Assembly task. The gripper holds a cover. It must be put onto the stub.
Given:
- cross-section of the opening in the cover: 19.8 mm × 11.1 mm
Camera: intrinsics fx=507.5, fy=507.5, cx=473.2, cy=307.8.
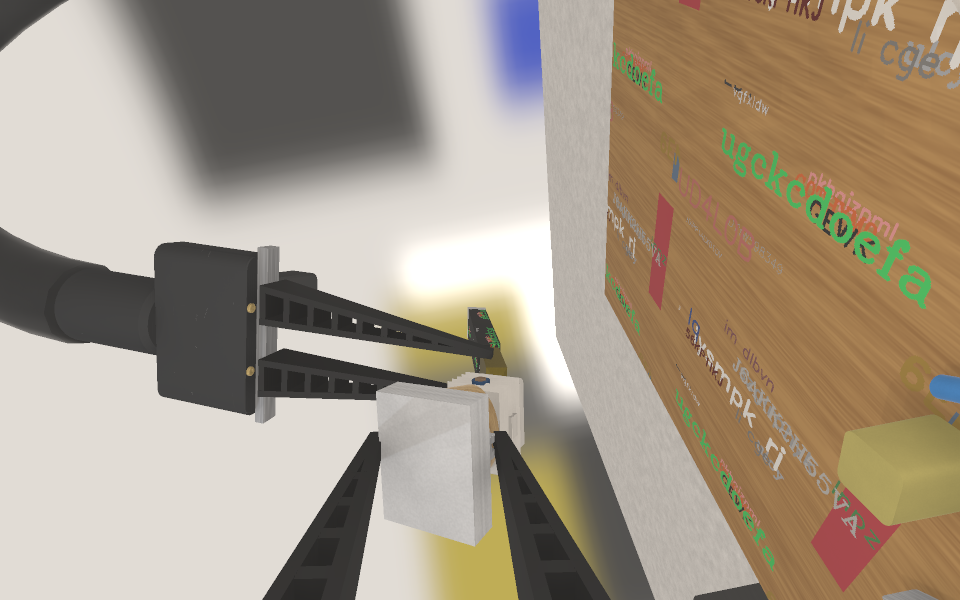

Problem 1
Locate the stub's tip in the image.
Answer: (496, 388)

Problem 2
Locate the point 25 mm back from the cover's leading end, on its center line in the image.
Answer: (471, 431)

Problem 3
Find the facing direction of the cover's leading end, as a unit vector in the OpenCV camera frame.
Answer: [0.48, -0.14, 0.87]

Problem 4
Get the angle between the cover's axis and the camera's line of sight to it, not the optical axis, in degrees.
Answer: 32

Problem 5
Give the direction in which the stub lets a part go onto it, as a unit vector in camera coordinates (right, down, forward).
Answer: [-0.06, -0.20, 0.98]

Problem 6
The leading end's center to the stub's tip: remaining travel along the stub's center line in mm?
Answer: 30.2 mm

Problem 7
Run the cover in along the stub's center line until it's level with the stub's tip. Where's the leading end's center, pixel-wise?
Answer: (494, 383)

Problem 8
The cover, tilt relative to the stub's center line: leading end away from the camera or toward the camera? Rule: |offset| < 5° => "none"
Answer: Away

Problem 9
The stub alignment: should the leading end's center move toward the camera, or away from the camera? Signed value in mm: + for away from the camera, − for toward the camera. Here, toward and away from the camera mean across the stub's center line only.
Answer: 2.6

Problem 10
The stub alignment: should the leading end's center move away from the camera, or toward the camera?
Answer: Away

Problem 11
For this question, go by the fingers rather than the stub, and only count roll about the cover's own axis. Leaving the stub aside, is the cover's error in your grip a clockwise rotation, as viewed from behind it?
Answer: No

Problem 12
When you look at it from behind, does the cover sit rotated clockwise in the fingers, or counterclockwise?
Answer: counterclockwise

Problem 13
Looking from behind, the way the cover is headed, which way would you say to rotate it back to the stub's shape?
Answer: Clockwise.

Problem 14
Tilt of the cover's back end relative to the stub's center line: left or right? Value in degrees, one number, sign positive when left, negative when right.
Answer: 30

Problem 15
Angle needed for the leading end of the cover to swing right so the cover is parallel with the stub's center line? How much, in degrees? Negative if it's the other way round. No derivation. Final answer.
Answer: -30

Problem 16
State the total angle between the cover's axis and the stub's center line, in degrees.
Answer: 32
